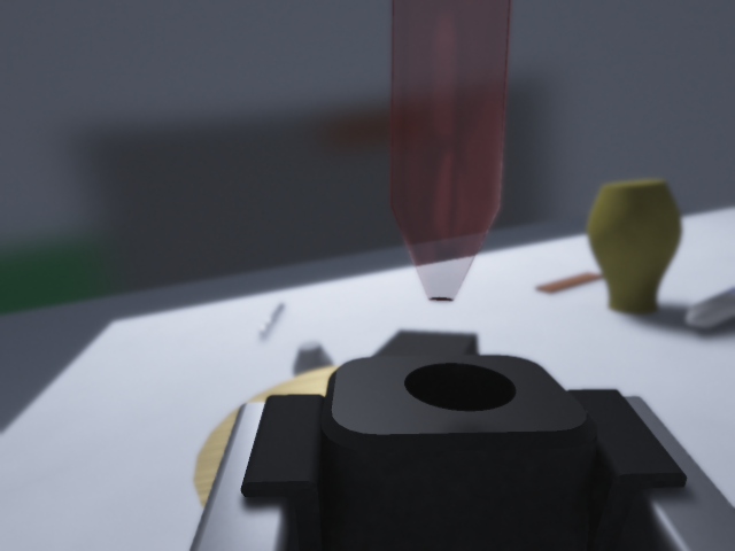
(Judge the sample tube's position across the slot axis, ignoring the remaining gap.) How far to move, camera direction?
1.4 mm away from the camera.
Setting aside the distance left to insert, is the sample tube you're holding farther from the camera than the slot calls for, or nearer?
Nearer
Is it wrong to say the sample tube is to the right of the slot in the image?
Yes
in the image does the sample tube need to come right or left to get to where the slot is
right
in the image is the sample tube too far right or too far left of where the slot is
too far left
